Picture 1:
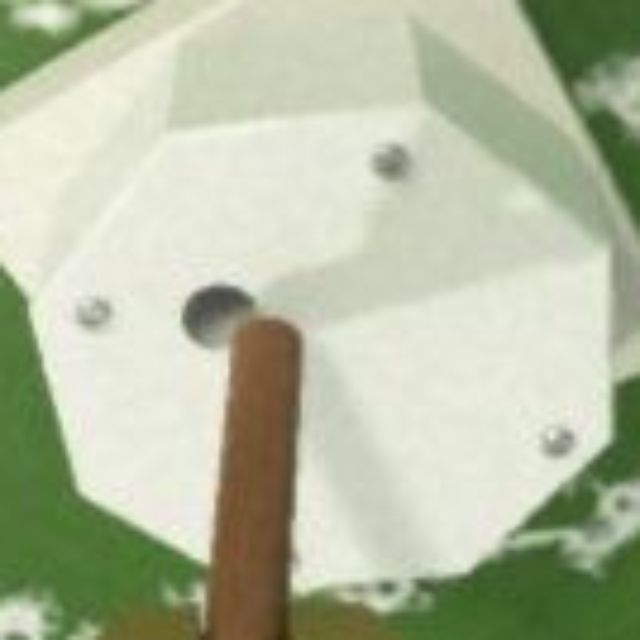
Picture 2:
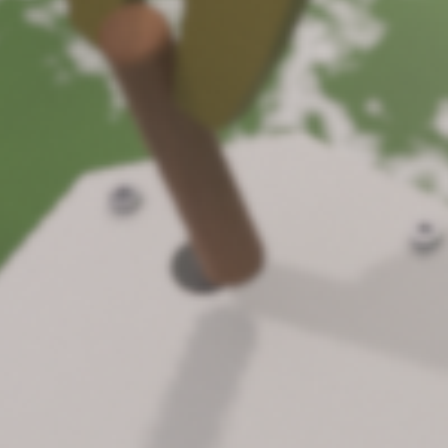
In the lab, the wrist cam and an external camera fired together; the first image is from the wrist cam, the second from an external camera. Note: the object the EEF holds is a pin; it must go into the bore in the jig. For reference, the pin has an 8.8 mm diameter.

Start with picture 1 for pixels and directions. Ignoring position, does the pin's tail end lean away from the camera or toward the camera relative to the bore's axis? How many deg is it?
Away, 8 degrees
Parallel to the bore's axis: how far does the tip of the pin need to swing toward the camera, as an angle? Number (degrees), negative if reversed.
-8
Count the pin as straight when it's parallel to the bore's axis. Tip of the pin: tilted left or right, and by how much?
Right by 2°
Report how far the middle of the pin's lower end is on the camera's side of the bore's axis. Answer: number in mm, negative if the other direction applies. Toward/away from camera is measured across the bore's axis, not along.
0.6
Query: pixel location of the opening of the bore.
(221, 318)
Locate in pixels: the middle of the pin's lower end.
(268, 340)
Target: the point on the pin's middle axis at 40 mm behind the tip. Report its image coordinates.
(248, 594)
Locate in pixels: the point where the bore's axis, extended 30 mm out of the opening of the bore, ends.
(211, 464)
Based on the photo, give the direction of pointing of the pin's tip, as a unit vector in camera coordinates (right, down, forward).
[0.06, -0.79, 0.62]
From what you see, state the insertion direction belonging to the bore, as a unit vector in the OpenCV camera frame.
[0.02, -0.69, 0.72]
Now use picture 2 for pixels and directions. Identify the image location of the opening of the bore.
(206, 265)
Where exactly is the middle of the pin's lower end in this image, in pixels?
(235, 262)
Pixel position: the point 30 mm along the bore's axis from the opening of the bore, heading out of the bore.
(181, 128)
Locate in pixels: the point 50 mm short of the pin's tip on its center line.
(141, 50)
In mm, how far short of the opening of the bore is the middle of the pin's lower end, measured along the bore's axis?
5.5 mm
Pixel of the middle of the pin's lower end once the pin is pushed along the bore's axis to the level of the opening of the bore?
(239, 285)
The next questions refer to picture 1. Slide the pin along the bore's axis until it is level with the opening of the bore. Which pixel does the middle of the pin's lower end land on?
(268, 316)
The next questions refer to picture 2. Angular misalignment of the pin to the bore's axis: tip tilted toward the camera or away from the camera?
Away
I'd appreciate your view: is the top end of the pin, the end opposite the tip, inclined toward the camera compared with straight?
Yes
